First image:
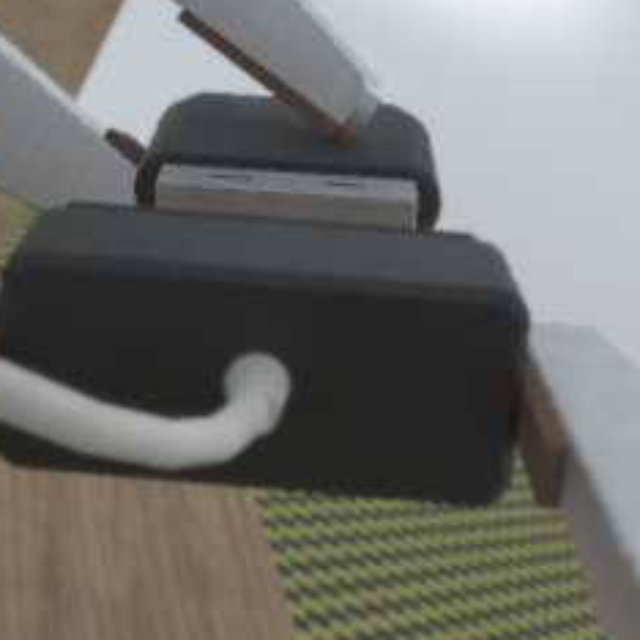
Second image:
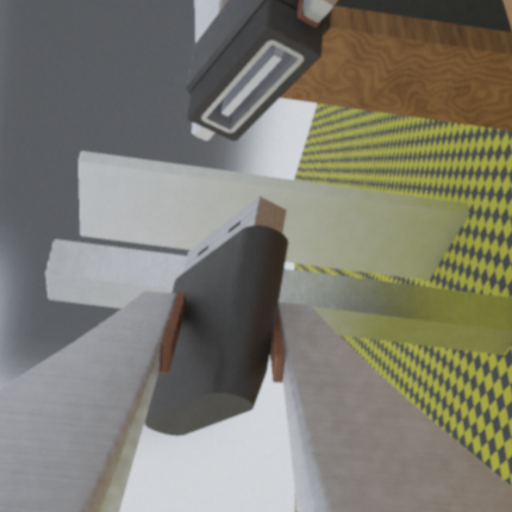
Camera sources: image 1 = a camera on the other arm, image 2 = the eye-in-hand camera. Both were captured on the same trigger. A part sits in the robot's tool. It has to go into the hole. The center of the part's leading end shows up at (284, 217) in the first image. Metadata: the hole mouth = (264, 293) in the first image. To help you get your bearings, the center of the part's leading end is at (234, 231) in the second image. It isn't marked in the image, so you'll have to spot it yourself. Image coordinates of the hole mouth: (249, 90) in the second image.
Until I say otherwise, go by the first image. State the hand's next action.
Swing the part's back end 4° further from the camera, pivoting on its leading end. Move the part 1.5 mm to the left and 1.6 mm nearer to the camera. Then guide it straight in.
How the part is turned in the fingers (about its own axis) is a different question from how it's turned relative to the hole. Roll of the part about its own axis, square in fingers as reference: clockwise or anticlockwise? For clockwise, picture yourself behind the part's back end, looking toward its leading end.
Clockwise
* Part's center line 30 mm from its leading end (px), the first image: (292, 146)
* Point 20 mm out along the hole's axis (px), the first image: (268, 237)
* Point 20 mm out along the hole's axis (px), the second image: (239, 162)
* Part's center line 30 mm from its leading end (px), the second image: (205, 369)
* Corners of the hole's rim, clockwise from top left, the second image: (271, 43), (299, 58), (230, 130), (205, 118)
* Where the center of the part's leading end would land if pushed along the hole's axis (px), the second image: (251, 97)
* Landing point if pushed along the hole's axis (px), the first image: (280, 312)
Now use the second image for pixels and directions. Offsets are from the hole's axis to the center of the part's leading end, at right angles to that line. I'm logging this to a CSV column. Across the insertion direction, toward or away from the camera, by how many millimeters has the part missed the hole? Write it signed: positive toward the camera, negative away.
-2.1
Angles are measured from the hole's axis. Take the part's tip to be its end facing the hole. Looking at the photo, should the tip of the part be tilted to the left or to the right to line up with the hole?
To the left.
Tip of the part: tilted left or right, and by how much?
Right by 4°
